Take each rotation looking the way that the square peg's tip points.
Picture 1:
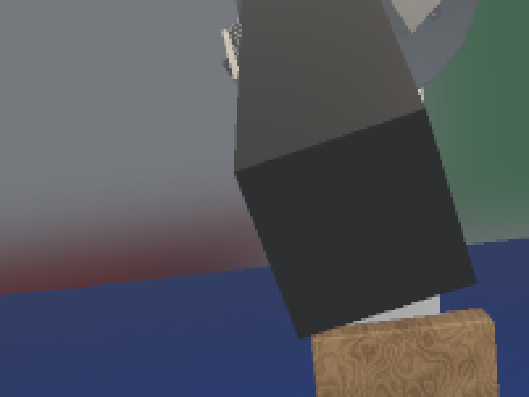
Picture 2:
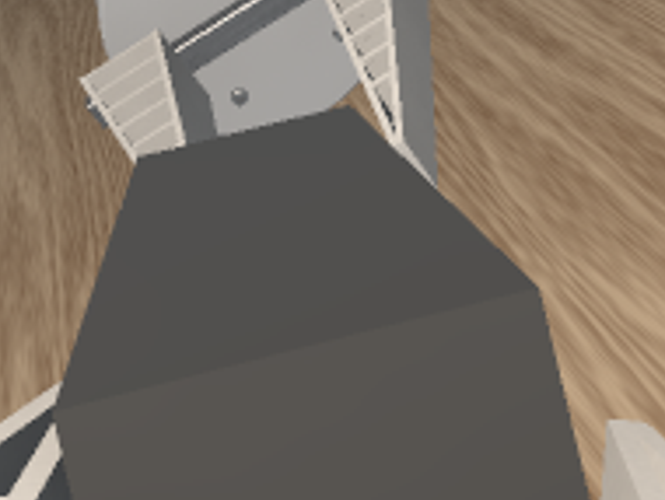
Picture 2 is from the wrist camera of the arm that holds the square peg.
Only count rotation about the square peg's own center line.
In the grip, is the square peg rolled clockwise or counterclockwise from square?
counterclockwise

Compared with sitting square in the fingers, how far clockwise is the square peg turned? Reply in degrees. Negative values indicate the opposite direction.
-17.0
